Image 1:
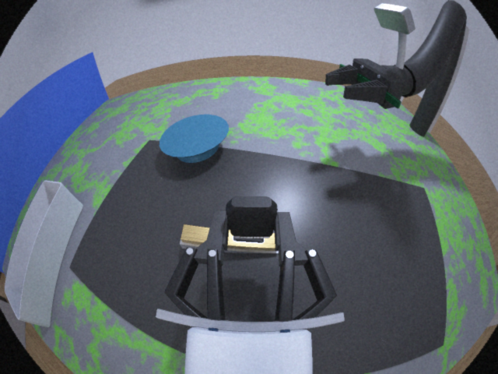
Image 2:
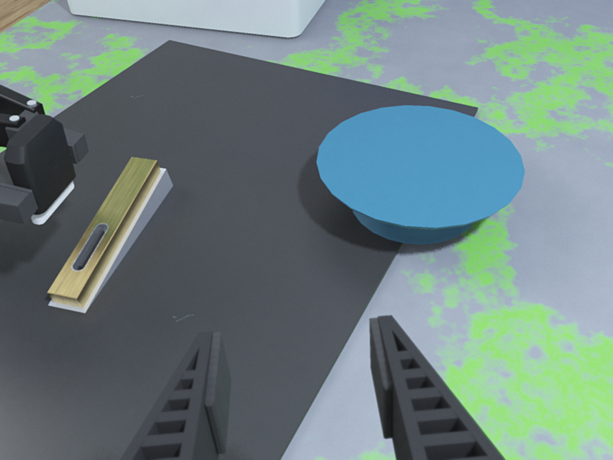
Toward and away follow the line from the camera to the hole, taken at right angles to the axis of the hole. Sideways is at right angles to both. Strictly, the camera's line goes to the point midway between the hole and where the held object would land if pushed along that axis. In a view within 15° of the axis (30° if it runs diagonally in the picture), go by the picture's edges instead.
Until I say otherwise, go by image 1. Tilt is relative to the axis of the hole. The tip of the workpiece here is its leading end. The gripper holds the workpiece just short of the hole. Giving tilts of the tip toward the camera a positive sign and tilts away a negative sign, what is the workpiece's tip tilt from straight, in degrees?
+3.8°
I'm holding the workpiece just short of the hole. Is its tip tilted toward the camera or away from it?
Toward the camera.
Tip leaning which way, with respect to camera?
Toward the camera.
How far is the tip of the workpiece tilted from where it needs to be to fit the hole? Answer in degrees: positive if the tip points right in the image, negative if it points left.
+9.4°
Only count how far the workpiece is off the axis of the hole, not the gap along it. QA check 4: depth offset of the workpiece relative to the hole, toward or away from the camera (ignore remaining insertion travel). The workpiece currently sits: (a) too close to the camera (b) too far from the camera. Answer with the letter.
a
